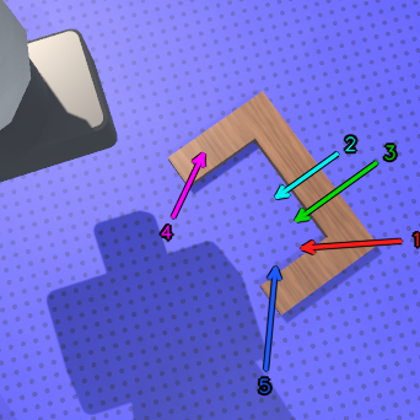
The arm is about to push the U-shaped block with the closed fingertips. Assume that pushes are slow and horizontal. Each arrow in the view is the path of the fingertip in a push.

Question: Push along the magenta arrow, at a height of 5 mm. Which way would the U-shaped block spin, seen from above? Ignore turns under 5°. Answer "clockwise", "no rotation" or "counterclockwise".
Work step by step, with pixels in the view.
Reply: The push goes from (173, 216) to (202, 154).
In the view, it goes mostly up.
The center of mass is at (282, 193).
The push's line passes left of the center of mass.
Pushing up, left of the center of mass, turns it clockwise.
Answer: clockwise
